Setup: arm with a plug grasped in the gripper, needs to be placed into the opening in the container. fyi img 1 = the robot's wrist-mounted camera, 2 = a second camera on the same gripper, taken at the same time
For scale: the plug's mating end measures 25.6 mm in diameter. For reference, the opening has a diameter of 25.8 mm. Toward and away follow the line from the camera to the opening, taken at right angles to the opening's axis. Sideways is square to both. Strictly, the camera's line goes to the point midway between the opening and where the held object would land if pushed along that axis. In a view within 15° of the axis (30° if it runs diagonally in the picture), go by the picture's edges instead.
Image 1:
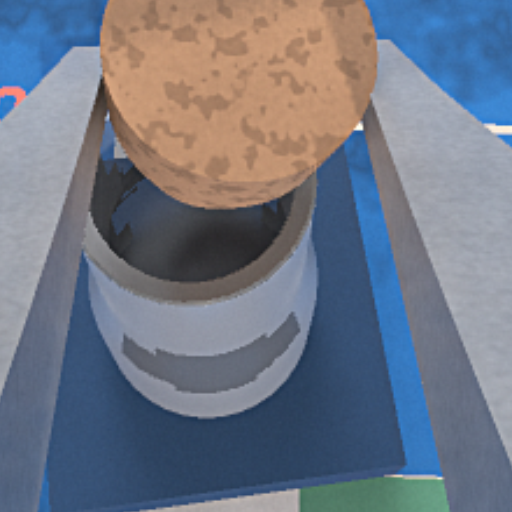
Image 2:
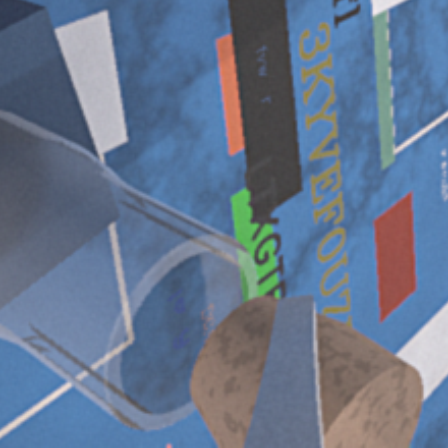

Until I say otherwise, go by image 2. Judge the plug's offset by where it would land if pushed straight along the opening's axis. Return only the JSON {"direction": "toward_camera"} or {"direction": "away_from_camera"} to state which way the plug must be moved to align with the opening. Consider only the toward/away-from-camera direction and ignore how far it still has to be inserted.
{"direction": "toward_camera"}

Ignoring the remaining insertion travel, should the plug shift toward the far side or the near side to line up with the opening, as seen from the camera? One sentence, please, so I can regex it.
It should shift toward the near side.

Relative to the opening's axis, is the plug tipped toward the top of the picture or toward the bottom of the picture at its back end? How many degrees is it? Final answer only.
Down, 7 degrees

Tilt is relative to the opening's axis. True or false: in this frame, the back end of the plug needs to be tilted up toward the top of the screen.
True

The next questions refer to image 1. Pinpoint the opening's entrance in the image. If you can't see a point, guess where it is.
(190, 176)

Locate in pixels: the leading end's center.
(212, 126)

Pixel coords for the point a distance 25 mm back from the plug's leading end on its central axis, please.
(238, 48)

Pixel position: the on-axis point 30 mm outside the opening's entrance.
(177, 76)

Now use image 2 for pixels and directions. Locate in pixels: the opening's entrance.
(189, 331)

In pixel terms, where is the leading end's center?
(240, 352)

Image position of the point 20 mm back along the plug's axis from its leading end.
(330, 429)

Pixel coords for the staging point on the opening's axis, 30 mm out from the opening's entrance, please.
(330, 418)

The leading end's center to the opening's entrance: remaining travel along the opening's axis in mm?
7.8 mm

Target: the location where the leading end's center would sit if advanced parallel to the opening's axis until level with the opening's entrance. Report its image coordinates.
(207, 332)

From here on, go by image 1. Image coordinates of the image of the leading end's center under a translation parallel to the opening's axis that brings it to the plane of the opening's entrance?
(214, 149)
